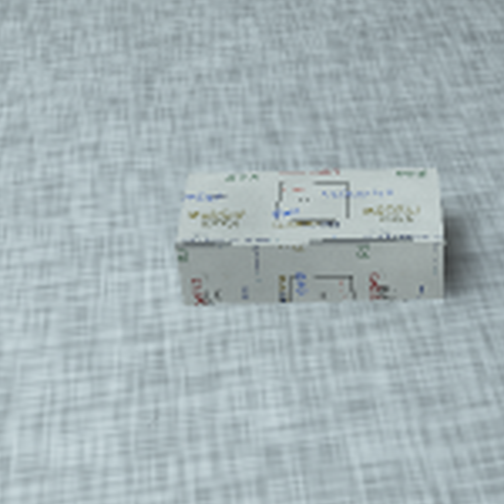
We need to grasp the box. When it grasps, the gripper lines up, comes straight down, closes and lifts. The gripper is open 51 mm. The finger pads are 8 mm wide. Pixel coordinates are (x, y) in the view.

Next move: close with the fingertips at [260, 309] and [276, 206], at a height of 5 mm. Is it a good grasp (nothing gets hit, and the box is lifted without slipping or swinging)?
Yes.
